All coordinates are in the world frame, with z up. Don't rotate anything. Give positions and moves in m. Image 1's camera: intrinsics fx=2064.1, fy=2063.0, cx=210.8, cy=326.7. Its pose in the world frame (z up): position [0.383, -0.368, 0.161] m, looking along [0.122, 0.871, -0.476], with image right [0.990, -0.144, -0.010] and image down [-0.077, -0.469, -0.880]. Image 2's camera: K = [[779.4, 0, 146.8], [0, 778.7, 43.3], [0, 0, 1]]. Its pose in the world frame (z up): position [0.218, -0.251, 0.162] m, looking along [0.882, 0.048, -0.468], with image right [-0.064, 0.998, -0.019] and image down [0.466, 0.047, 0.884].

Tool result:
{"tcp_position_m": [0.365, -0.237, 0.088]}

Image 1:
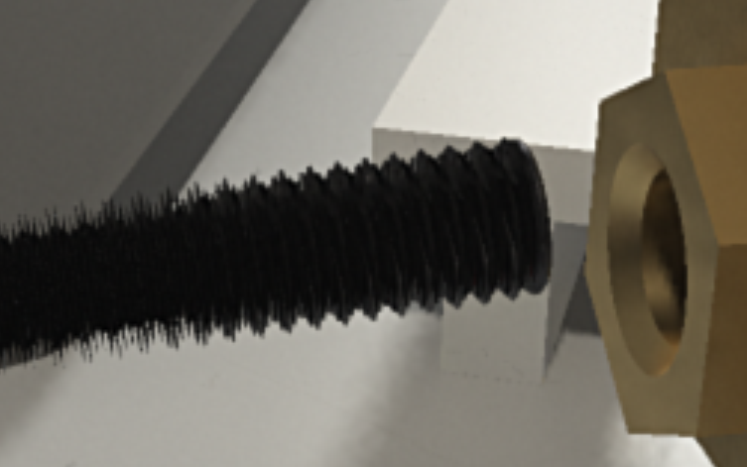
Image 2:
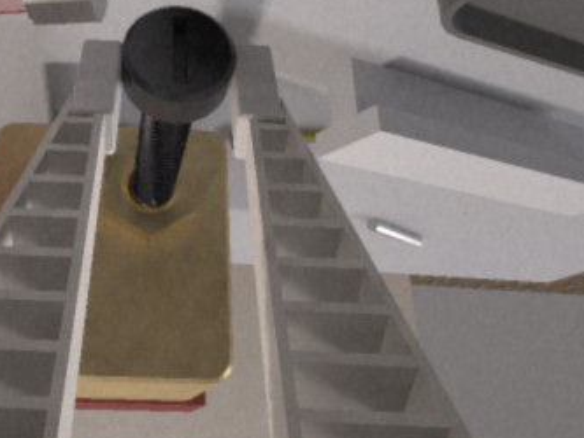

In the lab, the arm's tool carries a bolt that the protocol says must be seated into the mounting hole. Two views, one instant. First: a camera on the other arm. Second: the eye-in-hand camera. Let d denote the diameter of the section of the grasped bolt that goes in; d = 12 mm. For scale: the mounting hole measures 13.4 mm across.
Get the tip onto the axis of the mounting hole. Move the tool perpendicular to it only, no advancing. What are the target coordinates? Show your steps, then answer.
Now at [0.365, -0.237, 0.088]
Move by [0.000, 0.000, -0.004]
x: 0.365 + 0.000 = 0.365
y: -0.237 + 0.000 = -0.237
z: 0.088 - 0.004 = 0.084
So: [0.365, -0.237, 0.084]
